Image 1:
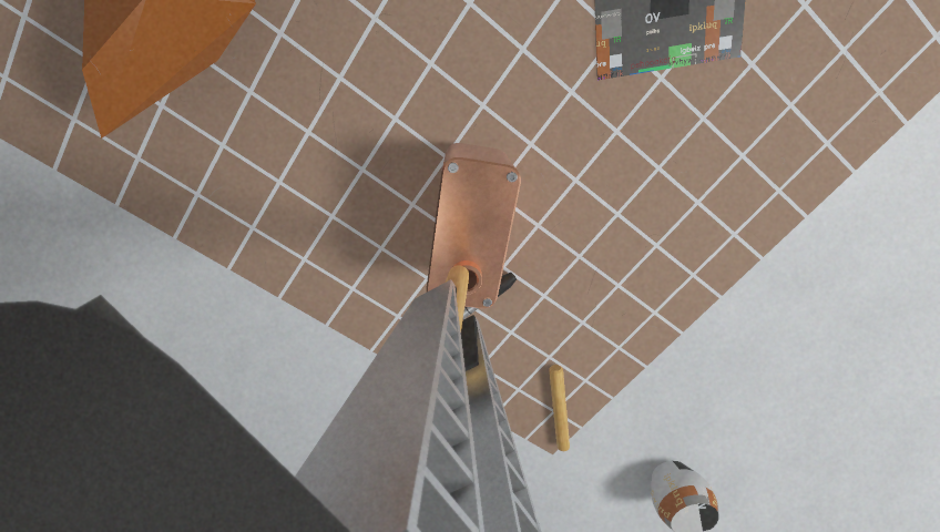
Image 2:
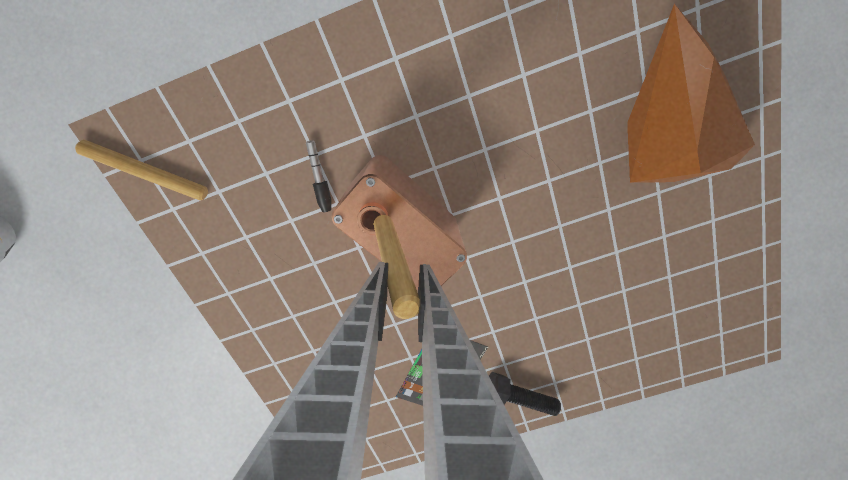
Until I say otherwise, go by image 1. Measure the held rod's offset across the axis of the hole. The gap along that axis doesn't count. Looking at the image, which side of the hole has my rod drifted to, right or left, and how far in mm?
Left, 3.8 mm
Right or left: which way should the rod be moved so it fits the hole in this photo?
right
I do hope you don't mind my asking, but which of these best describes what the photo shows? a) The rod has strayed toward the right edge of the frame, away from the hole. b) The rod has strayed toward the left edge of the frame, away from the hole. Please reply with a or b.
b
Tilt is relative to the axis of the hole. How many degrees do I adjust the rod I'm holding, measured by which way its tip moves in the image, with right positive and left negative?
-3°
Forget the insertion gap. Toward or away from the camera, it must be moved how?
Away from the camera
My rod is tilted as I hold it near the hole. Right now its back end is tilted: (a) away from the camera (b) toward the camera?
b
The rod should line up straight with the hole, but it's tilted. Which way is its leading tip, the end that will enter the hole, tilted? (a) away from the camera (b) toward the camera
a
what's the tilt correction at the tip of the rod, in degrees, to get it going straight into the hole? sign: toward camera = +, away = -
+10°
